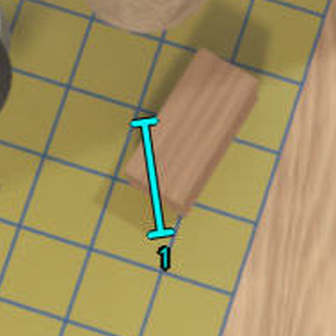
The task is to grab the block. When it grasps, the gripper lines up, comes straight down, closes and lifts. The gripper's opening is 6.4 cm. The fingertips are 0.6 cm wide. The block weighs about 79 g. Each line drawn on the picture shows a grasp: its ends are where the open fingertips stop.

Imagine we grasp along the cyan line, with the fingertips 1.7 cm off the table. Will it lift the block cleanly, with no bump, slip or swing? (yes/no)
no
